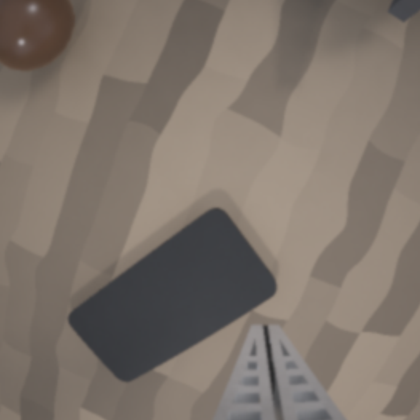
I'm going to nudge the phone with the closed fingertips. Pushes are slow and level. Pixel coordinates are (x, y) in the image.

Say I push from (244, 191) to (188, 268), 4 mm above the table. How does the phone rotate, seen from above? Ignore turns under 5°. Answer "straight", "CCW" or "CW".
straight
